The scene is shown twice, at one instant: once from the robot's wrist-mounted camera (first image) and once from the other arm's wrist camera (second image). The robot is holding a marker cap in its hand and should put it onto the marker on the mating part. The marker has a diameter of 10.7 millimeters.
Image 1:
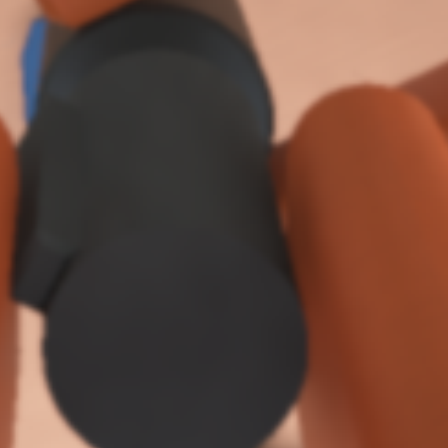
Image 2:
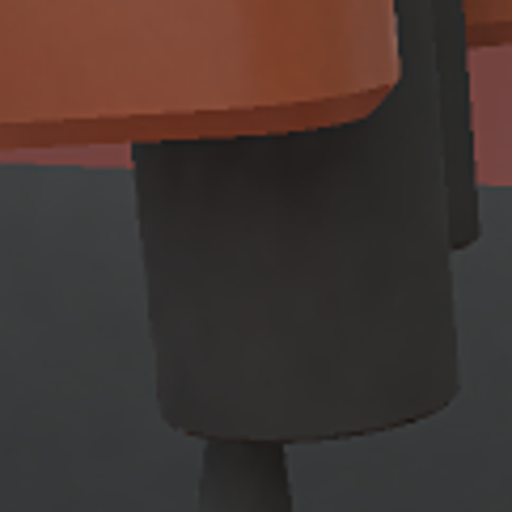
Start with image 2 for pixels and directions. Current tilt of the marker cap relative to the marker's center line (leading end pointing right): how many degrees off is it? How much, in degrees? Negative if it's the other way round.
5
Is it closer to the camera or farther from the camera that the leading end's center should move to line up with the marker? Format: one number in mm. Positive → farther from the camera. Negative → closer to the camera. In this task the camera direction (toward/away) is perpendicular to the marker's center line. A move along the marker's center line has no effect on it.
1.0
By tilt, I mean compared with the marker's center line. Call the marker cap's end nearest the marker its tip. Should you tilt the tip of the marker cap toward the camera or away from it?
away
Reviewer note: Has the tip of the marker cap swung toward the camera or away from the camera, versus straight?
The tip has swung 2° toward the camera.
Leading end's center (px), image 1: [157, 149]
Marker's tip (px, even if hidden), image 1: [162, 193]
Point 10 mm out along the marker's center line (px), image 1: [167, 240]
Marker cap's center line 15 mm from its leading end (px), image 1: [165, 242]
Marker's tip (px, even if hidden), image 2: [243, 412]
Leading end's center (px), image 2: [309, 402]
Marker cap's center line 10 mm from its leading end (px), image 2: [290, 188]
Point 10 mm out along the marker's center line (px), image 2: [243, 202]
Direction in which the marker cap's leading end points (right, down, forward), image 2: [0.10, 0.97, 0.24]
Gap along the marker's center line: 0.8 mm
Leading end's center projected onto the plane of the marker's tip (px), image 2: [309, 419]
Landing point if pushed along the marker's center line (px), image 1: [156, 146]
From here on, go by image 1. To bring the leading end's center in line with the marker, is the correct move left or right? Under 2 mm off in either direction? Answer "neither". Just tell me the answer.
neither
